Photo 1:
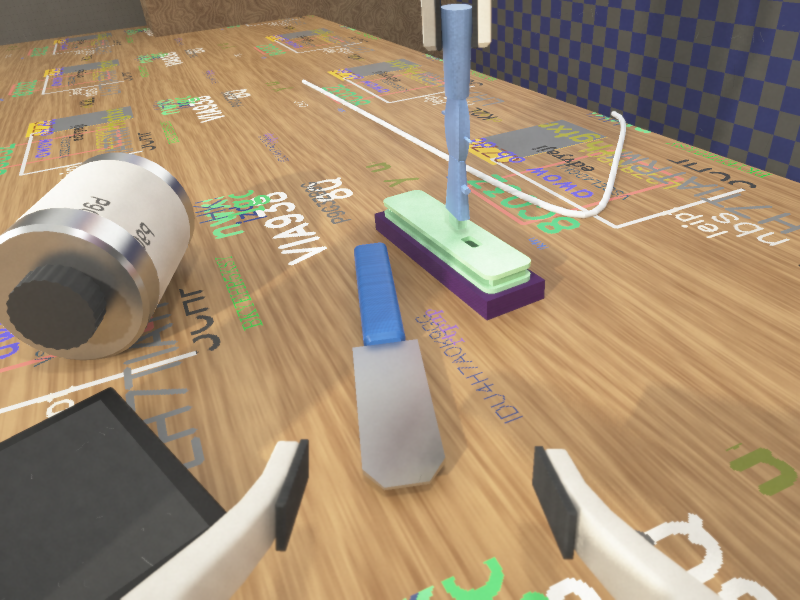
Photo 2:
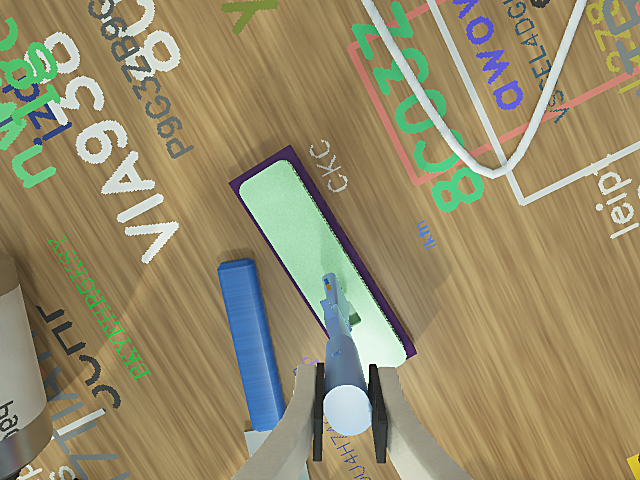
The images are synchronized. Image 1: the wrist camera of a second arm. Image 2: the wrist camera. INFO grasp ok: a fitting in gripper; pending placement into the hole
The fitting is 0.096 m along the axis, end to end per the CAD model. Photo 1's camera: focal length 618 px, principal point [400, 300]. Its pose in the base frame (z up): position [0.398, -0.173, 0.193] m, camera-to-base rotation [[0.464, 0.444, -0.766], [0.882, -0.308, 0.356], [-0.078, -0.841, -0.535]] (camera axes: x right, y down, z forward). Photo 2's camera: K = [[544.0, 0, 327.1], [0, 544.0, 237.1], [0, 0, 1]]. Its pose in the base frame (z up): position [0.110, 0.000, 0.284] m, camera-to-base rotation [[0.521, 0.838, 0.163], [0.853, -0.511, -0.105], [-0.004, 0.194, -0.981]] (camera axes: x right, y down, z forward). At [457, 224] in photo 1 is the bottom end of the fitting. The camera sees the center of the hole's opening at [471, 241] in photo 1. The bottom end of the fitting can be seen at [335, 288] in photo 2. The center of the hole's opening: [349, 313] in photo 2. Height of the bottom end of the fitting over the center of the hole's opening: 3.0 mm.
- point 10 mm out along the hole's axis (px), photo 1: [471, 222]
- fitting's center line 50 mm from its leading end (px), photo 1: [457, 122]
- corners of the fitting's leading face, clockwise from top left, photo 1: [448, 221], [457, 219], [466, 228], [457, 230]
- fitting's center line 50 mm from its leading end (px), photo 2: [340, 335]
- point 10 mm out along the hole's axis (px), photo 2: [350, 321]
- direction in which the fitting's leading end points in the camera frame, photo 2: [-0.02, -0.23, 0.97]
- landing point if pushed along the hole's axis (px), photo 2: [335, 286]
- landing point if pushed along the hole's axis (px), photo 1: [457, 230]
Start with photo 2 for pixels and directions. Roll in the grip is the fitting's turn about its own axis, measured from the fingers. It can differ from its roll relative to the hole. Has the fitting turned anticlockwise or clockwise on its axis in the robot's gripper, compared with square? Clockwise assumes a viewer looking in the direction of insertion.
anticlockwise
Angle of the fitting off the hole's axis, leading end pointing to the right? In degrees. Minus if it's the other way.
-1
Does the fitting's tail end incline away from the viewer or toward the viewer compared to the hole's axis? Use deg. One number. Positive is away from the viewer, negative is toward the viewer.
2
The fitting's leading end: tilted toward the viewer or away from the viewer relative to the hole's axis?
toward
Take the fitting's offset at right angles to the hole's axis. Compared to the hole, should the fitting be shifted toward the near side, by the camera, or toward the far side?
Toward the far side, 12.9 mm.
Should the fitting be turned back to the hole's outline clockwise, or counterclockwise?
counterclockwise
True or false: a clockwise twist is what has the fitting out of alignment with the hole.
True
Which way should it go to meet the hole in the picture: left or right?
Right
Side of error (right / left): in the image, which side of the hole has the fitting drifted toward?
Left
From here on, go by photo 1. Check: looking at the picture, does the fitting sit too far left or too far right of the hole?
Too far left
